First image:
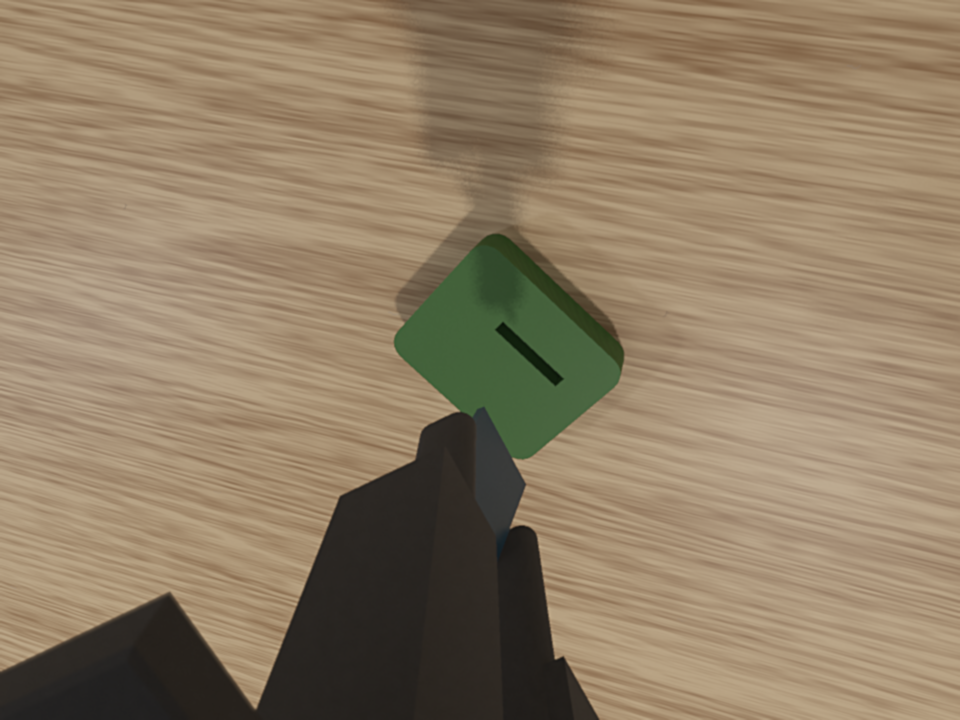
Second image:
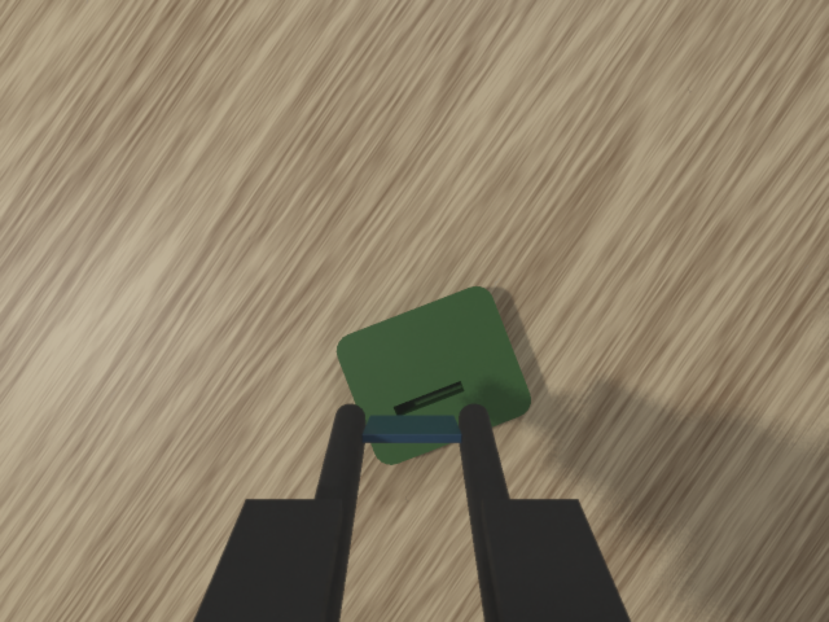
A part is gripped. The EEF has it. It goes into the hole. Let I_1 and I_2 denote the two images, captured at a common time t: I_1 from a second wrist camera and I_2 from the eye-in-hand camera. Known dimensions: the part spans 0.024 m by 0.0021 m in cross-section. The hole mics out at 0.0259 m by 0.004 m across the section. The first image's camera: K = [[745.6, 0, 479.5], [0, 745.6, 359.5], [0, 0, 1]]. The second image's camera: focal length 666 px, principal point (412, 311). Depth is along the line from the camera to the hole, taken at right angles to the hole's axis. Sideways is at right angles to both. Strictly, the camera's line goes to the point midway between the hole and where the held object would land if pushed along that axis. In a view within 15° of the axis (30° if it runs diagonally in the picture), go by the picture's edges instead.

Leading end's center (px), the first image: (502, 446)
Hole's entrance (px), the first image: (529, 354)
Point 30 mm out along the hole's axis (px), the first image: (507, 397)
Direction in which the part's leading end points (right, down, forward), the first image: [0.26, -0.40, 0.88]
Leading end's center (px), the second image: (412, 418)
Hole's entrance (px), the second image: (428, 399)
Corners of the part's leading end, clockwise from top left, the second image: (370, 414), (453, 414), (453, 422), (370, 422)
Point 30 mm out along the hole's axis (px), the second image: (431, 410)
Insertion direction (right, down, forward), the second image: [0.00, 0.01, 1.00]
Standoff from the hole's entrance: 46.5 mm
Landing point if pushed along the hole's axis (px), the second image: (412, 398)
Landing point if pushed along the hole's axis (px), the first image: (537, 371)
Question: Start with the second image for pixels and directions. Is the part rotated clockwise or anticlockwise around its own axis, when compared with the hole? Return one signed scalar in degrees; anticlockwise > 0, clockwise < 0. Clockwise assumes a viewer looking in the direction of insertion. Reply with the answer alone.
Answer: -21
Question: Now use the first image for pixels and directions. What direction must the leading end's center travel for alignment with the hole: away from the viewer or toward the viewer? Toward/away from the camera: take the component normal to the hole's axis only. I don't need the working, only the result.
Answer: Toward
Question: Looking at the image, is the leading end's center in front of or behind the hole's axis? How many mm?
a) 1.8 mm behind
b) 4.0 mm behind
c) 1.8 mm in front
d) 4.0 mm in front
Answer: b
